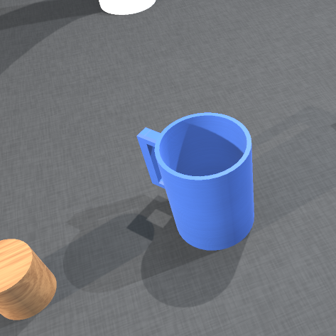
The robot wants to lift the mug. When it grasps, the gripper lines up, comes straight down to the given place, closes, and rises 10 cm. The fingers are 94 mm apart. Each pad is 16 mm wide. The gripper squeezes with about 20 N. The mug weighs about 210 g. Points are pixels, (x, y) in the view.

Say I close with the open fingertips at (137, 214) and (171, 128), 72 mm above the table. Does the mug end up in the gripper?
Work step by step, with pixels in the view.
Way in: clear.
The fingers overlap it by 22 mm from their tips.
Width at the pads: 30 mm
Once gripped, the pads press on it head-on.
Weight: about 210 g
Center of mass: (204, 186), 30 mm horizontally from the middle of where it's gripped
The pads can hold that.
Answer: Yes
